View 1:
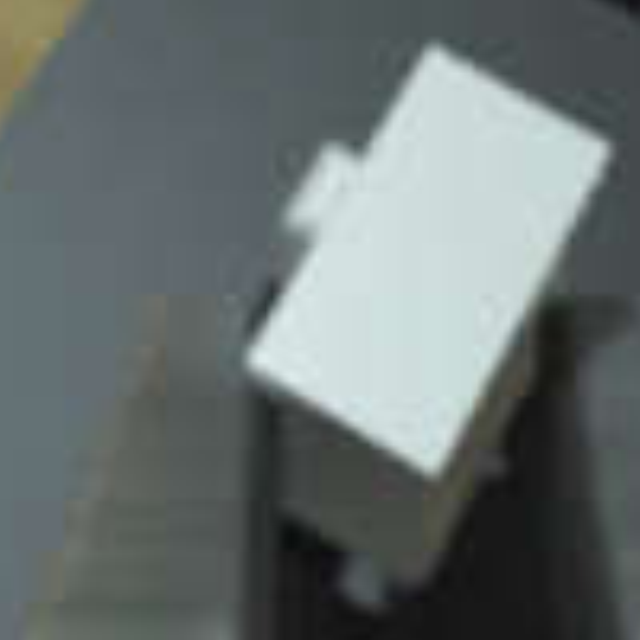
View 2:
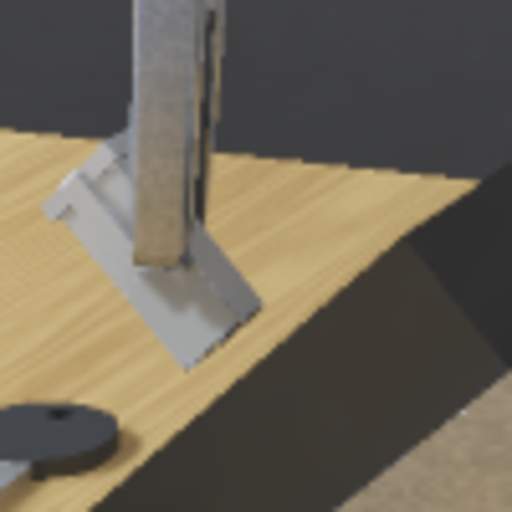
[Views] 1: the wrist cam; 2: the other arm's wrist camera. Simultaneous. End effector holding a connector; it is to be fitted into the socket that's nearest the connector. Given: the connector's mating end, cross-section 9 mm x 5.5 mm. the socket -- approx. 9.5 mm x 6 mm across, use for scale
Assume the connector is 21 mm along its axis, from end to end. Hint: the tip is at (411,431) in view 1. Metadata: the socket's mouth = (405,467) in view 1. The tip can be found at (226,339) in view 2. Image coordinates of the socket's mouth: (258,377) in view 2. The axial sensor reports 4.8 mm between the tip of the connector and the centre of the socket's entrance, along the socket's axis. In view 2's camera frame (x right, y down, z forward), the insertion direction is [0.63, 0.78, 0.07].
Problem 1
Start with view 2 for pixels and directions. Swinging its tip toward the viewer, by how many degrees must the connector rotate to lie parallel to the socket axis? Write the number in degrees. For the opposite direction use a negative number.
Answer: 0
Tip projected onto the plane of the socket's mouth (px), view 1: (407,463)
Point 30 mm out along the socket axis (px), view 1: (436,211)
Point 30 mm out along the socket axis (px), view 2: (61,132)
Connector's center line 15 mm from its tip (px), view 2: (128,217)
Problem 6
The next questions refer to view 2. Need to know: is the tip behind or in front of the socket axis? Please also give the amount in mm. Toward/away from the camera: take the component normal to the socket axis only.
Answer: Behind, 0.1 mm
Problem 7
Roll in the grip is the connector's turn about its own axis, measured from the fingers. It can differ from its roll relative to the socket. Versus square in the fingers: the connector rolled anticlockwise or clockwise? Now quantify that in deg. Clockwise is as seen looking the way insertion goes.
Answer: Clockwise, 31°
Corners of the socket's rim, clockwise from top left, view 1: (398,309), (540,393), (413,635), (267,542)
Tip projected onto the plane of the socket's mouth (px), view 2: (257,378)
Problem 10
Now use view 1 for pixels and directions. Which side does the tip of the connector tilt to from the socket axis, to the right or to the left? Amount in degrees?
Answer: 0°
